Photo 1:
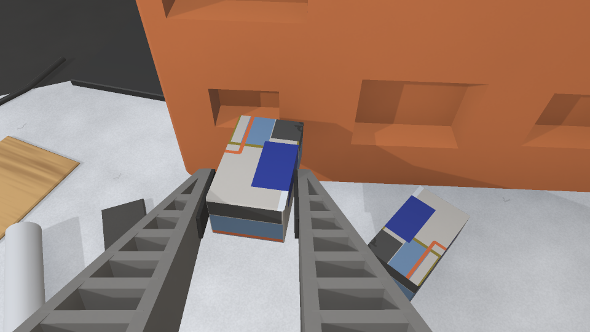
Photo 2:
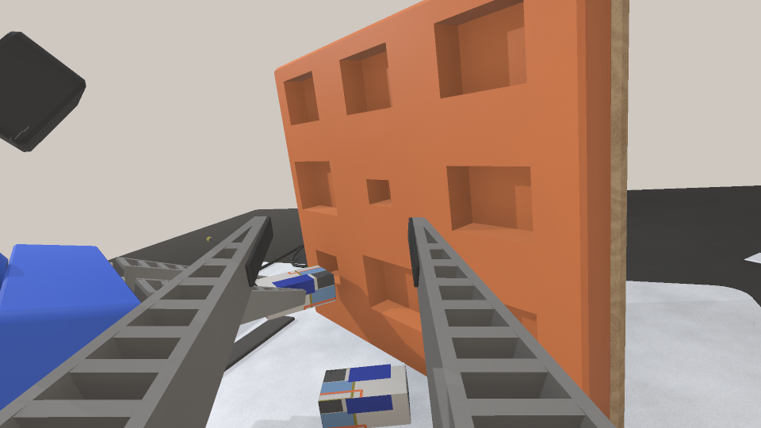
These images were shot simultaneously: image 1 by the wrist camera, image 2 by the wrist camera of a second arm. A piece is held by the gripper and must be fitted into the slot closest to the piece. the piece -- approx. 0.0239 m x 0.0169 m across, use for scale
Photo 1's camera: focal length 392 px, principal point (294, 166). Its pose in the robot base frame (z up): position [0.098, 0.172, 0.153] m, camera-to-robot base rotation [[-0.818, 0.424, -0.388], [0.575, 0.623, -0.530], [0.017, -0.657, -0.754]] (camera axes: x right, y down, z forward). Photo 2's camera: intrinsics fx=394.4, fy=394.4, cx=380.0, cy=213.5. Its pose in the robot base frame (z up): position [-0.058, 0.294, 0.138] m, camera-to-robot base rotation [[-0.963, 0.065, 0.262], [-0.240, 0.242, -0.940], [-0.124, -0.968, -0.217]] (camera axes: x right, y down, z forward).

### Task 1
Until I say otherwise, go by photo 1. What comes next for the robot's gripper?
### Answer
Tilt the piece's rear end 7 deg right and 3 deg to the far side, pivoting on its tip. Shift the piece 11.5 mm left and 3.5 mm to the near side. Then slide it straight in.
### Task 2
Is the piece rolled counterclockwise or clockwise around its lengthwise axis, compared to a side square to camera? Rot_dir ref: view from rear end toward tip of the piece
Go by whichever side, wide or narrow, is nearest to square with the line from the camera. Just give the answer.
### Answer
counterclockwise
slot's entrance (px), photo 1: (245, 110)
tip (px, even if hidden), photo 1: (272, 135)
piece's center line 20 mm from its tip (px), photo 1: (261, 172)
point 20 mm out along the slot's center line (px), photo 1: (238, 147)
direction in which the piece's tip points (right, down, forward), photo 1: [0.15, -0.69, 0.70]
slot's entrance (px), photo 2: (327, 266)
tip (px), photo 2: (327, 282)
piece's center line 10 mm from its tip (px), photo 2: (312, 285)
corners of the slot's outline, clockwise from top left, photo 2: (315, 249), (336, 256), (340, 285), (320, 276)
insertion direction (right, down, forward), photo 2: [0.77, -0.23, 0.59]
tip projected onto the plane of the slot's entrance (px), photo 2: (337, 278)
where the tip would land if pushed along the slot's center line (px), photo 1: (273, 121)
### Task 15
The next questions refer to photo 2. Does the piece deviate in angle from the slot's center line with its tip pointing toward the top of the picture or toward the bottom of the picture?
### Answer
down
